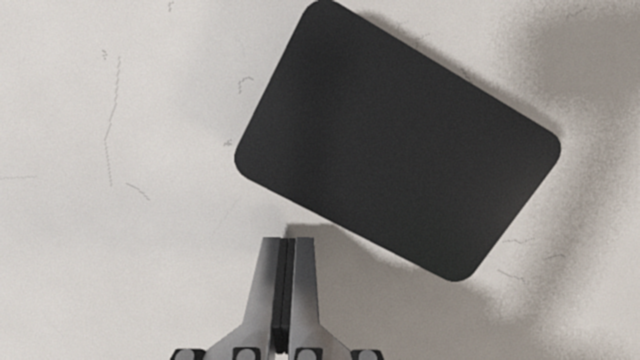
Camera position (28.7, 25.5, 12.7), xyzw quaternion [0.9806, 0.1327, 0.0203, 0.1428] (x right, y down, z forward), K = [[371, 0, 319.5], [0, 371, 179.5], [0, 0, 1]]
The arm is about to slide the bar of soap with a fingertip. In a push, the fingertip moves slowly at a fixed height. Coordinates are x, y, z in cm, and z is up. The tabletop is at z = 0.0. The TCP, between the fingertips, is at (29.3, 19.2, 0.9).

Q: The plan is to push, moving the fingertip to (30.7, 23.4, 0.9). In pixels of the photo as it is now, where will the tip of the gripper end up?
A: (361, 150)

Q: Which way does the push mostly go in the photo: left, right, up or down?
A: up

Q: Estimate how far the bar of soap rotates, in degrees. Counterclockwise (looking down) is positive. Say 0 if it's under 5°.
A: -10

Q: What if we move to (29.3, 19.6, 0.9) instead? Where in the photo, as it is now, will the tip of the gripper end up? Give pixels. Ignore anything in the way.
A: (292, 243)

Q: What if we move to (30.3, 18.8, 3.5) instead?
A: (312, 315)
